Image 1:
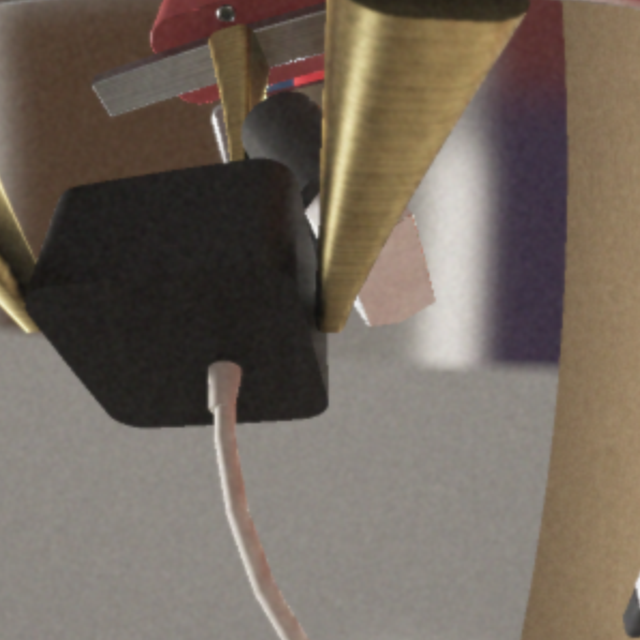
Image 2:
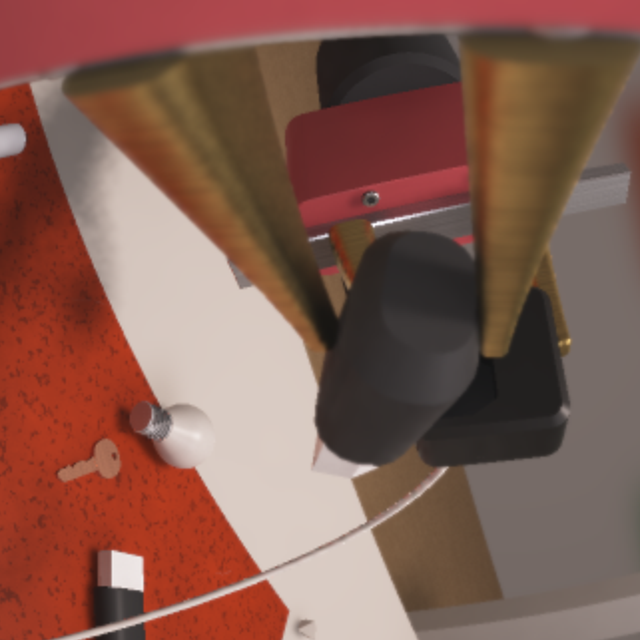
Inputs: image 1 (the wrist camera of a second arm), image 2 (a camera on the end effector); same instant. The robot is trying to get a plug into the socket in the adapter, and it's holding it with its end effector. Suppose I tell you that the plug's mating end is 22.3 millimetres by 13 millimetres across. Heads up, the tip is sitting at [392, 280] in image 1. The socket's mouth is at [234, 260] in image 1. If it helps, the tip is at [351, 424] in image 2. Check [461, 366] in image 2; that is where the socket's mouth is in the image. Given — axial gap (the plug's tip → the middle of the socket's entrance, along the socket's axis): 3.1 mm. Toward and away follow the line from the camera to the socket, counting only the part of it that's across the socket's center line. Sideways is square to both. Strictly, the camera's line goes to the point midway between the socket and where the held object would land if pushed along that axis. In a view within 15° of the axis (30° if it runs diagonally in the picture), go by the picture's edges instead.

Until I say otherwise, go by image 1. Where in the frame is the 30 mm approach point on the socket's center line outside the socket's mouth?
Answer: [246, 137]
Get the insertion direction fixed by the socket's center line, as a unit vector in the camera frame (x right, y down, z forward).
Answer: [-0.02, 0.76, -0.64]
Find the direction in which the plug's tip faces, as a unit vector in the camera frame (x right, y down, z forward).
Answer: [0.35, 0.61, -0.71]
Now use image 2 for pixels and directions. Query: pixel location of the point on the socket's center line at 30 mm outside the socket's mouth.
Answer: [452, 283]
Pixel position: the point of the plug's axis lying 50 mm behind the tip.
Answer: [422, 303]
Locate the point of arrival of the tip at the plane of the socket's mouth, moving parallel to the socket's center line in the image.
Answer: [354, 430]
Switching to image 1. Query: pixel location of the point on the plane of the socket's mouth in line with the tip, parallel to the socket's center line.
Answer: [394, 295]
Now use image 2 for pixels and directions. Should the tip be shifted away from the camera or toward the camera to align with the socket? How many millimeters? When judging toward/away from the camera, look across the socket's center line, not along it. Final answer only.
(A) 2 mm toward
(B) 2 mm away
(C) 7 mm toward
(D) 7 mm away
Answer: D
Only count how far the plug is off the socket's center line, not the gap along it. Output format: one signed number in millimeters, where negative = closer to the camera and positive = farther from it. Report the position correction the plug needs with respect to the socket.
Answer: 7
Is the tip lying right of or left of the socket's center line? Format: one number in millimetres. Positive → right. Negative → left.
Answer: -25
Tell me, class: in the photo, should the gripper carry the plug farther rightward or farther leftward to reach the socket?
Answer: It should carry it farther rightward.
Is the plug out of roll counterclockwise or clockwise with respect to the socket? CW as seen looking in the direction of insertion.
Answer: clockwise
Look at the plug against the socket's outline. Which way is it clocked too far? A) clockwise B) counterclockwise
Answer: A
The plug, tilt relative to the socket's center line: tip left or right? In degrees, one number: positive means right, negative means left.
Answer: -21
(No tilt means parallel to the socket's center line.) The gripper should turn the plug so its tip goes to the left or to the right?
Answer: So the tip goes to the right.
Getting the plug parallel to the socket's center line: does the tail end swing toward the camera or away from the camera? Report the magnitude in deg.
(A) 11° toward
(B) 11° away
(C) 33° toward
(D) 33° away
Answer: B
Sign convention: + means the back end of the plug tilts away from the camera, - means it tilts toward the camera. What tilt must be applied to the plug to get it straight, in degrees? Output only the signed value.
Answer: +11
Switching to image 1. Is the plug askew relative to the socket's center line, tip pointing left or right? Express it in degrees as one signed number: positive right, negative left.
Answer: 22
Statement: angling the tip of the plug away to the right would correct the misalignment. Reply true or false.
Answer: false
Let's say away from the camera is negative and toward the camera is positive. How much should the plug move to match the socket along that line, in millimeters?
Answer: +9 mm
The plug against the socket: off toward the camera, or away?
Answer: away
